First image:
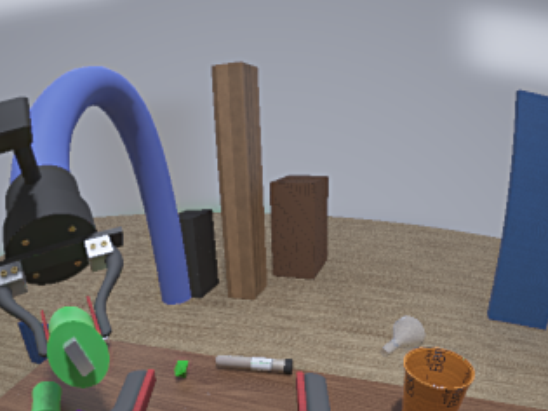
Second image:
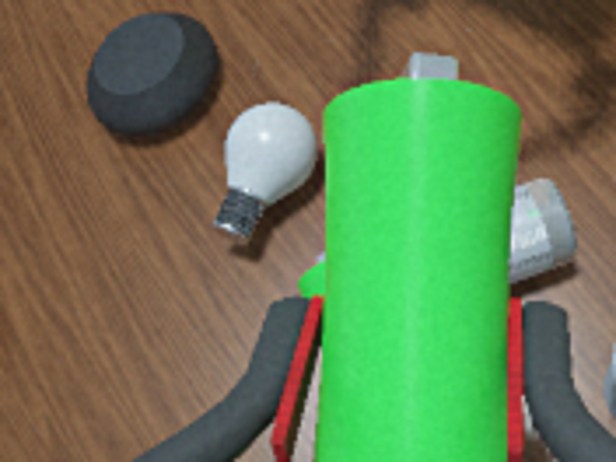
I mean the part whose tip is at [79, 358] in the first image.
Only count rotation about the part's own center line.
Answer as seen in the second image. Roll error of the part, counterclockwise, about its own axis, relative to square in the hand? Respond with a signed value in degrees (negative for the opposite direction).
-17
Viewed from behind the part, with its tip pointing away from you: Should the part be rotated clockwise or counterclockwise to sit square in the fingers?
Counterclockwise
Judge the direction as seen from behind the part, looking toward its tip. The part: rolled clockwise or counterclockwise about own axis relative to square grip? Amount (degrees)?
17° clockwise
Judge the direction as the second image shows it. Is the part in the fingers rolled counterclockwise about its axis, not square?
No
